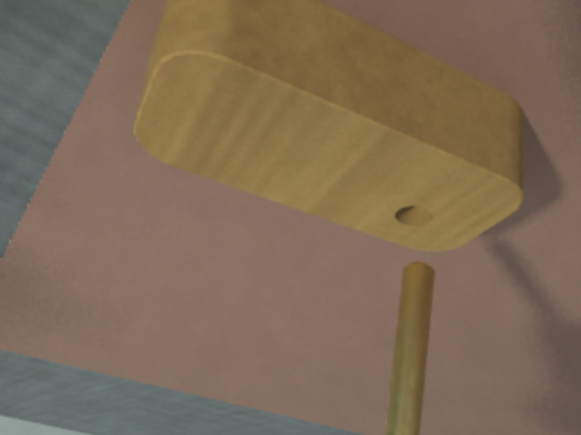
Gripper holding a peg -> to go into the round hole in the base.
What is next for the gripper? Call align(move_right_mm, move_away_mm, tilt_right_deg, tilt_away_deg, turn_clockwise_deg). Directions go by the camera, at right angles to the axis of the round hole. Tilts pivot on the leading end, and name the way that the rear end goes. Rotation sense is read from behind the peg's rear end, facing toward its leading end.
align(-1.3, -3.1, 2, 1, 0)
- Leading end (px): (419, 266)
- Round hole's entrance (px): (413, 216)
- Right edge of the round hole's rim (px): (432, 217)
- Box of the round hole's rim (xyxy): [395, 206, 432, 226]
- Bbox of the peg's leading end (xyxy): [408, 261, 430, 271]
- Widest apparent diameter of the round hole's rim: 38 px
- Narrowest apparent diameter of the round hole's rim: 20 px
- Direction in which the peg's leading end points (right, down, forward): [0.12, -0.93, 0.34]
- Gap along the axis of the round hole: 7 mm
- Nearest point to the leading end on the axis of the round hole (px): (411, 257)
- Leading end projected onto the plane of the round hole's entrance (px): (421, 227)
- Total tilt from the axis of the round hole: 2°
